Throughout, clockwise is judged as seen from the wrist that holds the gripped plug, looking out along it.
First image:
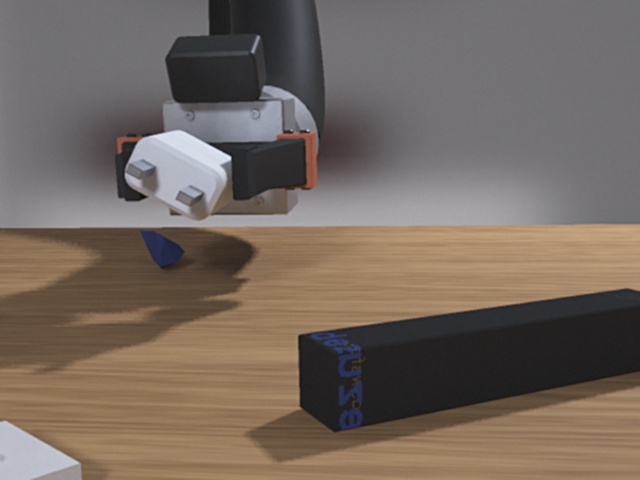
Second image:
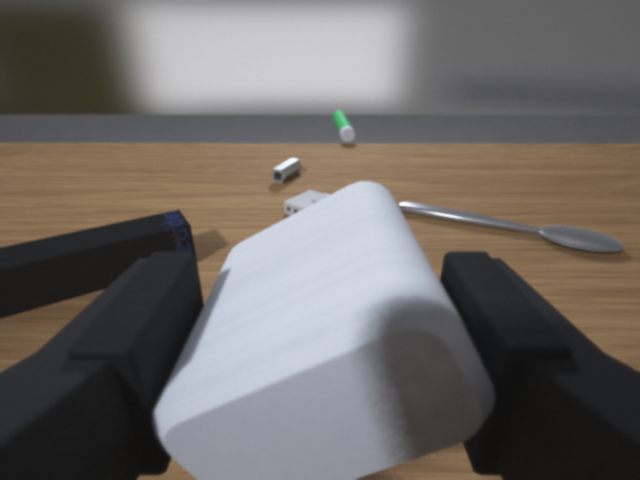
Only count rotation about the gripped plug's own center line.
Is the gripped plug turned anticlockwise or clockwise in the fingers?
anticlockwise
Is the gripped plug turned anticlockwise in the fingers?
yes
